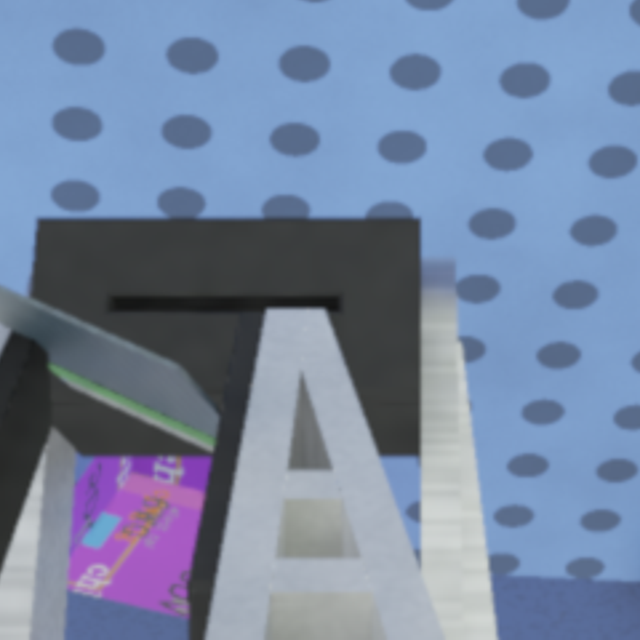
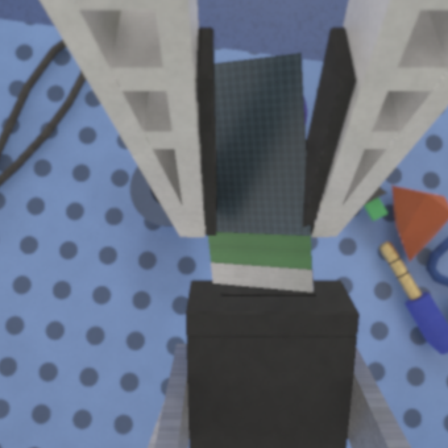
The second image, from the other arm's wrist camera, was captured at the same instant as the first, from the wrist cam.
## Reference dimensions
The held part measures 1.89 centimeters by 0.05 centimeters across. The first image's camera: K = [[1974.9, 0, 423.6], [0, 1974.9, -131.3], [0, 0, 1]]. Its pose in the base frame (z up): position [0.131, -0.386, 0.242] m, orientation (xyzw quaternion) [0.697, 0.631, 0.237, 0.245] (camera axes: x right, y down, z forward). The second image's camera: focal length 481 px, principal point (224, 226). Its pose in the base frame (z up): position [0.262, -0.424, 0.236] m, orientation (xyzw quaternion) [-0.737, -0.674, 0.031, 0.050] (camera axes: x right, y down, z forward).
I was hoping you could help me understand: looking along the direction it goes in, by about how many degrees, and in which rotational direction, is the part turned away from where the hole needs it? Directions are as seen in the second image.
24° clockwise
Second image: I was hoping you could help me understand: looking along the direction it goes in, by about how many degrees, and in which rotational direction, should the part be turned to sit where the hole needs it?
24° counterclockwise
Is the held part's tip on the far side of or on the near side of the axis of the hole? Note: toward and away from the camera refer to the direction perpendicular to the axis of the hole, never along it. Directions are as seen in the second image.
near side
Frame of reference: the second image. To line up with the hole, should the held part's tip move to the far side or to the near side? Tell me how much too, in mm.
far side, 12 mm
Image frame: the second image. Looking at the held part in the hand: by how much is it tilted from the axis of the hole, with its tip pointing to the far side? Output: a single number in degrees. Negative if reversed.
-1
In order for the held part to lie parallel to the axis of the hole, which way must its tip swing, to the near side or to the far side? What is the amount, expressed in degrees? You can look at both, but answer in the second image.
far side, 1°
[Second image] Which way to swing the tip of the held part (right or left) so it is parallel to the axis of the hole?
left
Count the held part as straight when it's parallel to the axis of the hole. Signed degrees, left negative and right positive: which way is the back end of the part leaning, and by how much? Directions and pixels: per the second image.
-6°
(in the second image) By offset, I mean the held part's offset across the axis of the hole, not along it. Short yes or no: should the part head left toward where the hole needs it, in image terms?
No
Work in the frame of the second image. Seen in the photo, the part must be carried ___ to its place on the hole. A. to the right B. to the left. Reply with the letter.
A
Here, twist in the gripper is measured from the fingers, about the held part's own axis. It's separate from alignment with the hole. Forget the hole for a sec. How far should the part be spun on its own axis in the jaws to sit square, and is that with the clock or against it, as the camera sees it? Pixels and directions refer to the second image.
24 degrees against the clock
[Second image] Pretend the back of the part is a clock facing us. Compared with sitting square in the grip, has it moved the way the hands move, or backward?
It has moved the way the hands move, 24°.
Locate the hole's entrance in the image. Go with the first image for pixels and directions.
(224, 303)
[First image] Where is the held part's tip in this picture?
(175, 430)
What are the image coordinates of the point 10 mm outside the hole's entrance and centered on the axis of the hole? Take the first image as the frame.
(213, 274)
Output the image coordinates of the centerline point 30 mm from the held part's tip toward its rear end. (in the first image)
(79, 340)
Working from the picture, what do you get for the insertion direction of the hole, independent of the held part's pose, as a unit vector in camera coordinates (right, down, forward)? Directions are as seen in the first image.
[0.00, 0.43, 0.90]
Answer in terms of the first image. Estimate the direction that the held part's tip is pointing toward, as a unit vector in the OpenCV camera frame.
[0.10, 0.45, 0.89]
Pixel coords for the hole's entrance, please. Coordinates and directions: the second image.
(269, 294)
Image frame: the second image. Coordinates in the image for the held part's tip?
(261, 286)
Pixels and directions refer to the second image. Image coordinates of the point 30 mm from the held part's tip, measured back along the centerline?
(246, 114)
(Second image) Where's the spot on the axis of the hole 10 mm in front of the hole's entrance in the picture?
(270, 249)
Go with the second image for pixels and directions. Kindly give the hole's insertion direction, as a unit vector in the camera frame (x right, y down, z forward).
[0.00, 0.95, 0.31]
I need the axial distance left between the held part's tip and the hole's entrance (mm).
7 mm
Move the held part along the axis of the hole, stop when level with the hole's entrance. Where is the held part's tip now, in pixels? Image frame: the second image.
(260, 323)
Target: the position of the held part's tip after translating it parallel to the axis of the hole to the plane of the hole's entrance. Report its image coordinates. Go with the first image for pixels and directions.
(185, 446)
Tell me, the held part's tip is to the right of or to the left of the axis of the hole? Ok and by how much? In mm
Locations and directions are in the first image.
left, 3 mm
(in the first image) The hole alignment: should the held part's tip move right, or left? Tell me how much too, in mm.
right, 3 mm
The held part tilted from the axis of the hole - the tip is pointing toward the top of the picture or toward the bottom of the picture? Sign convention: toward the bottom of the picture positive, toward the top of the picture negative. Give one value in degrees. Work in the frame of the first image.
1
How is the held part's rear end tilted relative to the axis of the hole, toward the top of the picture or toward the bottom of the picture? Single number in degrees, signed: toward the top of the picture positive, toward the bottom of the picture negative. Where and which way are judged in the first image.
1
